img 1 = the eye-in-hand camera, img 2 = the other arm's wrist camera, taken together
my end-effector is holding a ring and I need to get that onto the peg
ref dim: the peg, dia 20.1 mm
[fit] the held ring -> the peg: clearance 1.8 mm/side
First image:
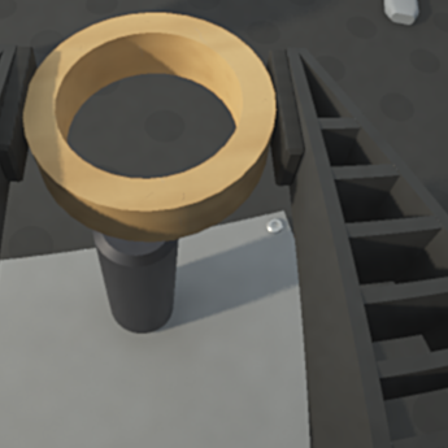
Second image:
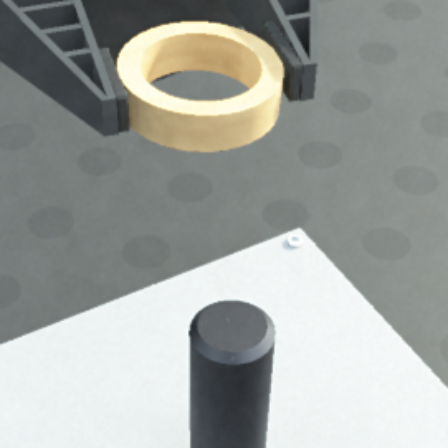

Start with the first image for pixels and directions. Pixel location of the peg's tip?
[135, 223]
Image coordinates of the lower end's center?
[151, 137]
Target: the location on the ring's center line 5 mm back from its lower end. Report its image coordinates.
[149, 115]
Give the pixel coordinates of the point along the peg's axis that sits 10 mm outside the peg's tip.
[134, 203]
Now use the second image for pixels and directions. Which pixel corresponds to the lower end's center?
[198, 103]
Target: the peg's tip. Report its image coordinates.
[232, 325]
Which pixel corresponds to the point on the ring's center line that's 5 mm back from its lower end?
[199, 81]
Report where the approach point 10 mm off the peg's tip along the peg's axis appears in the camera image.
[233, 295]
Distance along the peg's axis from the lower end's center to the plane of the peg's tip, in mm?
53 mm
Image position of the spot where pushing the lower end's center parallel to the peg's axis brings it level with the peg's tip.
[198, 290]
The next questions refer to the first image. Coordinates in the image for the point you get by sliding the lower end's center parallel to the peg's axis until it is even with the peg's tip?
[153, 276]
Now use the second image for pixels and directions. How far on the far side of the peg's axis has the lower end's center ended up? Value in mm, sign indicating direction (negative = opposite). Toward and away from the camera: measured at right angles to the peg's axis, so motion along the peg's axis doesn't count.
11
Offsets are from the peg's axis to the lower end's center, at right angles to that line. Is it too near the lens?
No
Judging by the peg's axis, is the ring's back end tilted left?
no
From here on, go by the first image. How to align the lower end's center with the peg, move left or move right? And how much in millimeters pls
3 mm left
